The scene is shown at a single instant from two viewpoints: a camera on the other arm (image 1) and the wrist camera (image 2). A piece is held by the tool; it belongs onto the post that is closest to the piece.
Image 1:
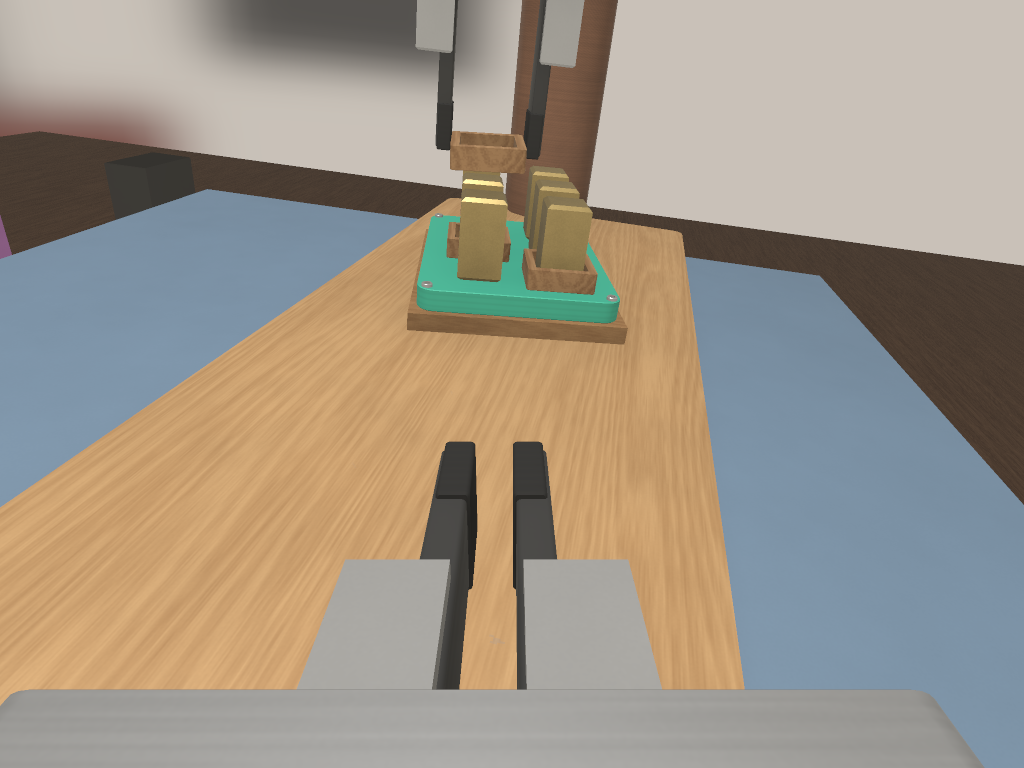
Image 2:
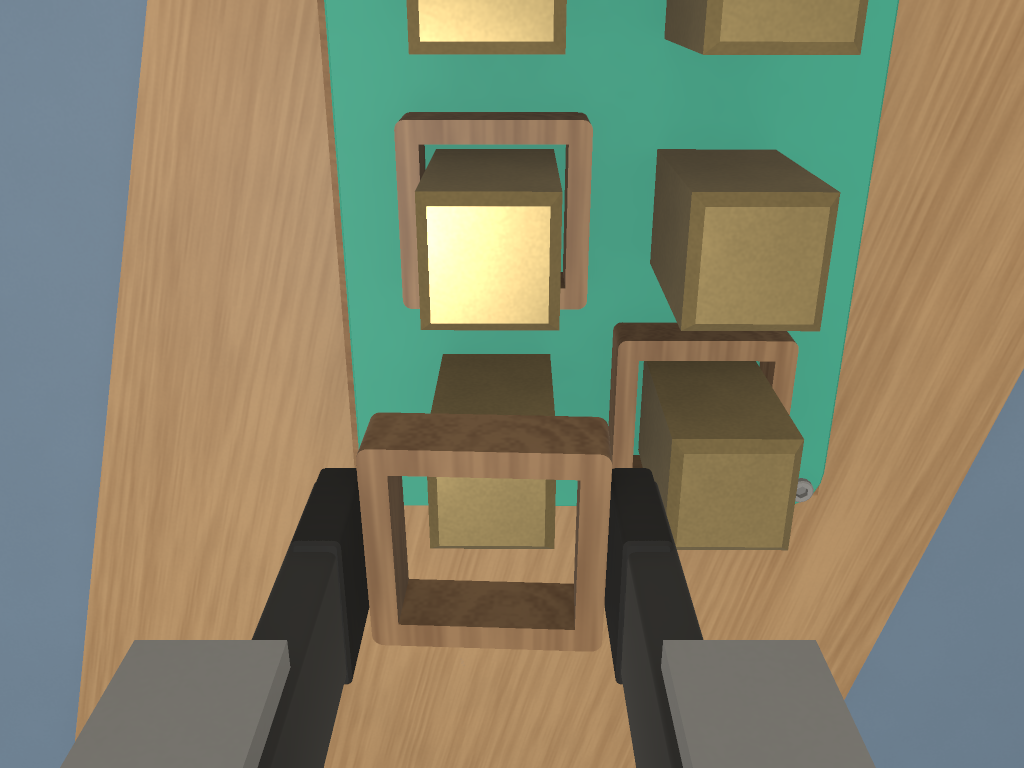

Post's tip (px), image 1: (484, 194)
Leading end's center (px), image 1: (487, 163)
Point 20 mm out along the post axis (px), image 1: (487, 155)
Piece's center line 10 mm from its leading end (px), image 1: (487, 143)
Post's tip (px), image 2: (491, 500)
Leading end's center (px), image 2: (489, 512)
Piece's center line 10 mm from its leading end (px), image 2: (485, 549)
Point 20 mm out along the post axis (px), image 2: (487, 563)
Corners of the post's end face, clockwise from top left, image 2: (435, 452), (546, 453), (544, 546), (439, 545)
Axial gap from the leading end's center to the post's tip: 15 mm
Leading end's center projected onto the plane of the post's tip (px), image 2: (492, 469)
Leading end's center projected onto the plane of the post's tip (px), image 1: (484, 191)
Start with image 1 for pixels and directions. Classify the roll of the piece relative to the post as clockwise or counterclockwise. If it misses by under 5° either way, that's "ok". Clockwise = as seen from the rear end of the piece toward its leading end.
ok
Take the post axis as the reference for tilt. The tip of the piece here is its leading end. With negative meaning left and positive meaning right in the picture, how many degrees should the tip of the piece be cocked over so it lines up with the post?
-2°
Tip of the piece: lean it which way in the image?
Left
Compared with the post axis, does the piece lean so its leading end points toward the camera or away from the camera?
Away
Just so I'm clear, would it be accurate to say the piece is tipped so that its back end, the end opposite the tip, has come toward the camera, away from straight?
Yes
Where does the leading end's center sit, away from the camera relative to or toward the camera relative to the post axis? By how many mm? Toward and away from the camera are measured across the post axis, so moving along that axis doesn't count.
7 mm away
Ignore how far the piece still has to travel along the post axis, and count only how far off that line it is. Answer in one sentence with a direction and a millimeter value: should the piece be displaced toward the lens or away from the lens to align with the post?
It should be displaced 7 mm toward the lens.
